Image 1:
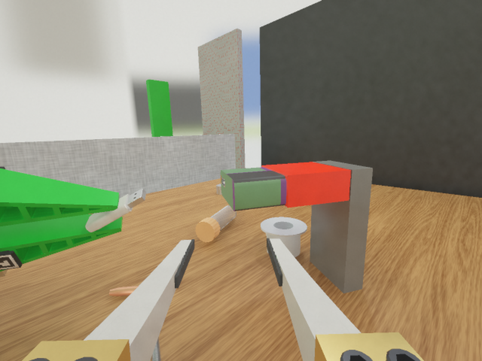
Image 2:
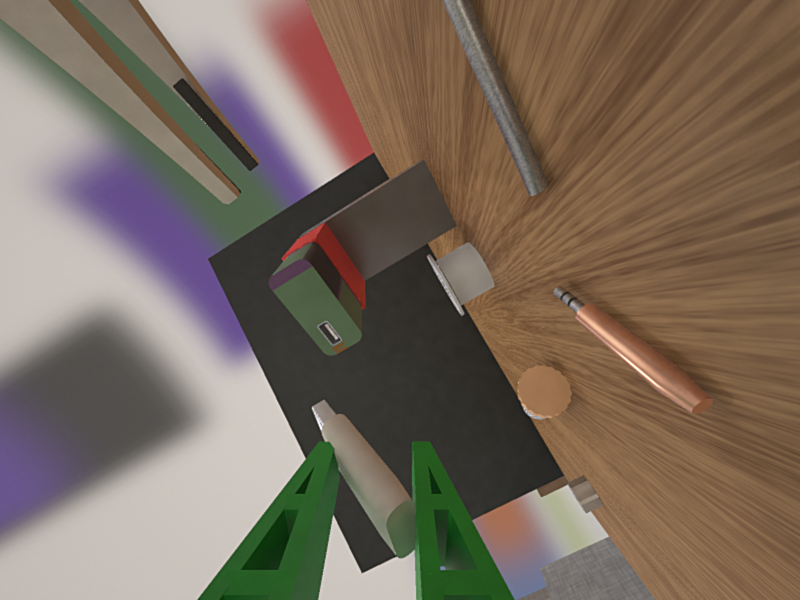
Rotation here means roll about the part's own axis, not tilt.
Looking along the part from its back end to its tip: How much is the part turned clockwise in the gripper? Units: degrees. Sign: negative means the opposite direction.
-14
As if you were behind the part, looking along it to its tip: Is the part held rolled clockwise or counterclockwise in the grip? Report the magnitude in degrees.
counterclockwise, 14°
